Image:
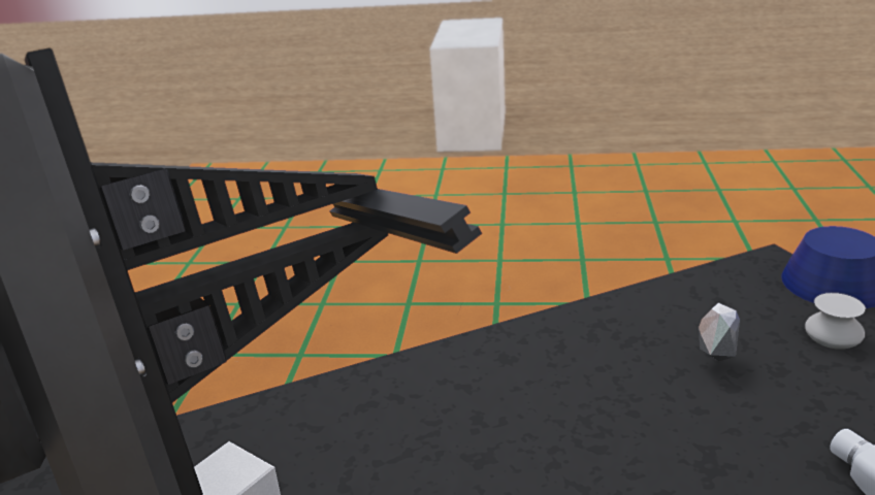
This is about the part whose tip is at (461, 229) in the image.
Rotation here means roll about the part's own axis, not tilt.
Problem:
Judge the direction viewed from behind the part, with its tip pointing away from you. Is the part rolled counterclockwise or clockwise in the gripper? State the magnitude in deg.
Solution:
Clockwise, 18 degrees
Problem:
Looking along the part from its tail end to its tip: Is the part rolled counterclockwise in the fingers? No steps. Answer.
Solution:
No
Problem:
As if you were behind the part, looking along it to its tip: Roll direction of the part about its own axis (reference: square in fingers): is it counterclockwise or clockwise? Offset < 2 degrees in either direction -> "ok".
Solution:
Clockwise
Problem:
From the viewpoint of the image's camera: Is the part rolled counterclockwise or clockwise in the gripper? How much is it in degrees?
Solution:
Counterclockwise, 18 degrees
